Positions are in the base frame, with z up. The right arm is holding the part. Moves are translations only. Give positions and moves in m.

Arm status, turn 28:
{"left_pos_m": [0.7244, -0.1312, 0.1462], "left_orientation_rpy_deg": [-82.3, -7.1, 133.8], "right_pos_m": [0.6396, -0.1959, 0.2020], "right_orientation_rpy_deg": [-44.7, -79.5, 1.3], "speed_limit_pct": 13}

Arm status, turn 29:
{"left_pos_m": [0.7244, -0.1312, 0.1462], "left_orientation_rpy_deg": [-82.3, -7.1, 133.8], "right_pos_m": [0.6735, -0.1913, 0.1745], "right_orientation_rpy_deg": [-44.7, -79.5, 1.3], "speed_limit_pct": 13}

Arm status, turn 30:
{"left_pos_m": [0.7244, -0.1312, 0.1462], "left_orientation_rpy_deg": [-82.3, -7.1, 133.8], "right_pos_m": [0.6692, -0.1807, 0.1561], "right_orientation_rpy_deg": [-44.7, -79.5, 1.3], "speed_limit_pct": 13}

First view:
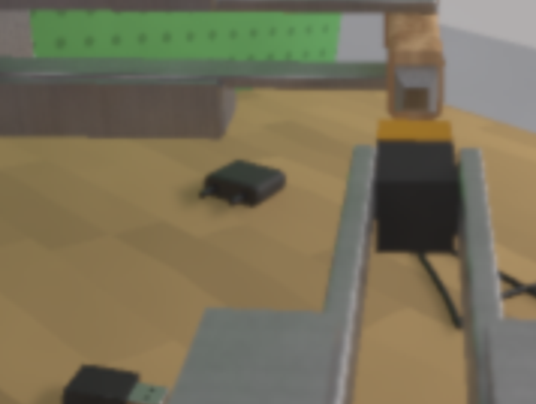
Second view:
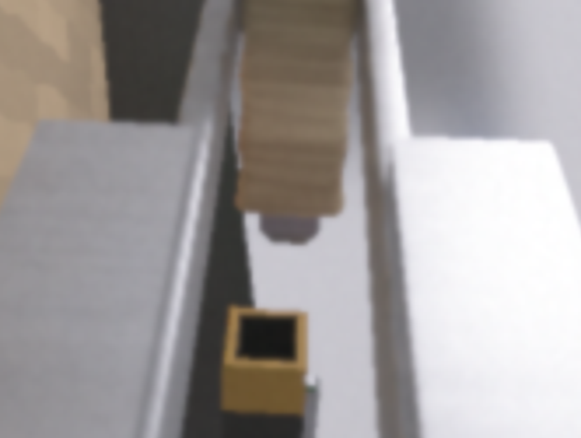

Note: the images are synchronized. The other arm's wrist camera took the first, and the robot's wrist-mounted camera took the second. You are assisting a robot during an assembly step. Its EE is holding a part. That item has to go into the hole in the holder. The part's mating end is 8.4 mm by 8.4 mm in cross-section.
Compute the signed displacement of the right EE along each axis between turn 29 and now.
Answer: [-0.0043, 0.0106, -0.0184]
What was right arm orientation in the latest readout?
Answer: [-44.7, -79.5, 1.3]
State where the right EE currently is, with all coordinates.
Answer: [0.6692, -0.1807, 0.1561]
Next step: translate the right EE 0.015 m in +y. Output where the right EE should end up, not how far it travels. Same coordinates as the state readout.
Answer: [0.6692, -0.1657, 0.1561]
